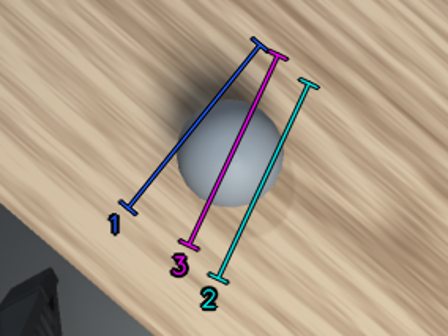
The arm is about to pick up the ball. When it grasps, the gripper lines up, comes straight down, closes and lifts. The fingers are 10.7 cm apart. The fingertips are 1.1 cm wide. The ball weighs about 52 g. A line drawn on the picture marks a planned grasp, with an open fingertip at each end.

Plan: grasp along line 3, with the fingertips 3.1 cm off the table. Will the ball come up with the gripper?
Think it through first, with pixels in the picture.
Open fingertips: (189, 245) and (277, 55)
Way in: clear.
The fingers overlap it by 2.4 cm from their tips.
Width at the pads: 5.3 cm
Once gripped, the pads press on it about 10° from head-on.
Weight: about 52 g
Center of mass: (229, 153), 0.1 cm horizontally from the middle of where it's gripped
The pads can hold that.
Answer: Yes
